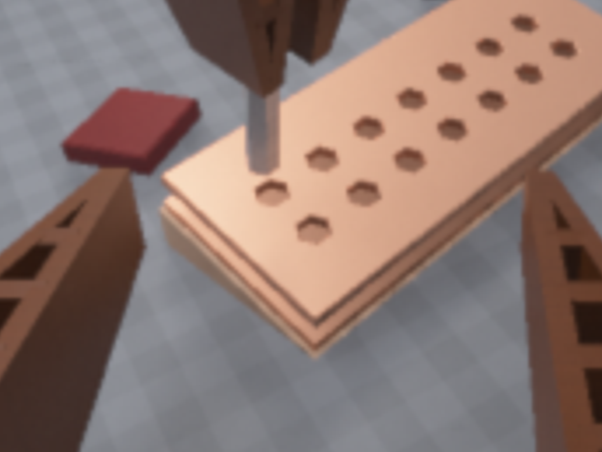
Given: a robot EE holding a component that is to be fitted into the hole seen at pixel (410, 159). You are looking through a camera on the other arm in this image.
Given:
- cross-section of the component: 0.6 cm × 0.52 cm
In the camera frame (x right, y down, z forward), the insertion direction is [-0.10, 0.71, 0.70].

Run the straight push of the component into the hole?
Not yet. Roll the component 4.7° clockwise, as seen from its rear end. Shift the component 26.6 mm right and 9.1 mm away from the camera. Then guide it straight in.
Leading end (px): (263, 165)
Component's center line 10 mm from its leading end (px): (262, 124)
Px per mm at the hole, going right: 5.3
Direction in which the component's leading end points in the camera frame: [-0.11, 0.73, 0.68]
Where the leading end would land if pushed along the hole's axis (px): (264, 193)
